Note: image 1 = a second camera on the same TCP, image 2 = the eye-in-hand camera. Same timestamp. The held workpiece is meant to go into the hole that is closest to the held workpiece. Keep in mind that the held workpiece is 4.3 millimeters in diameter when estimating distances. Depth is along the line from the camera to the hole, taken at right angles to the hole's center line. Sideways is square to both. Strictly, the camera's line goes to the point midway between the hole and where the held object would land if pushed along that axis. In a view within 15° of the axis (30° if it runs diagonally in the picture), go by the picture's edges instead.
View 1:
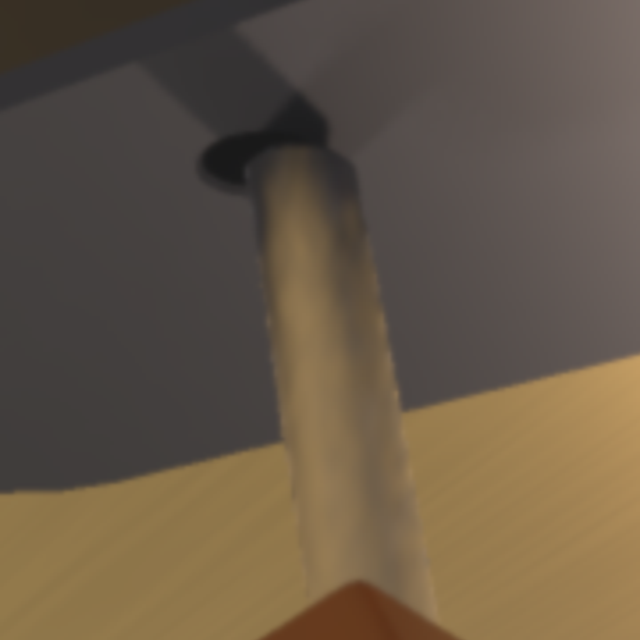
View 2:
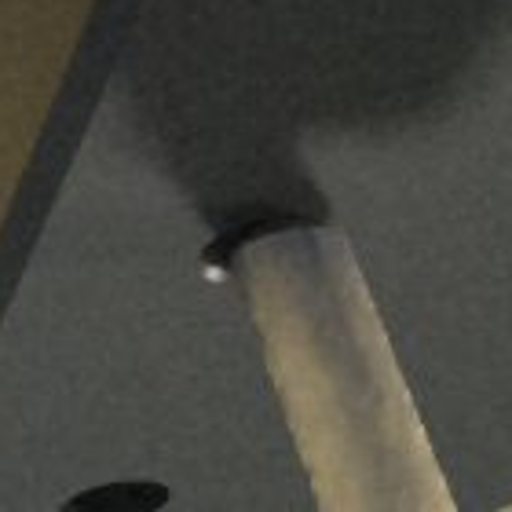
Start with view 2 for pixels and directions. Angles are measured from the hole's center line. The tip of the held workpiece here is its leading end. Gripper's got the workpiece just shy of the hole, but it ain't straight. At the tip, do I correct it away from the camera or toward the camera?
Away
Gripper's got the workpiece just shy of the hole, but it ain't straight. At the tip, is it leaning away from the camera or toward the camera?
Toward
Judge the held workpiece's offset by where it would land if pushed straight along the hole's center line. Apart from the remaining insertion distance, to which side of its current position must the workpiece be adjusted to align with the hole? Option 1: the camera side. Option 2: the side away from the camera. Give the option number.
2
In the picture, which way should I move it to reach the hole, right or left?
left
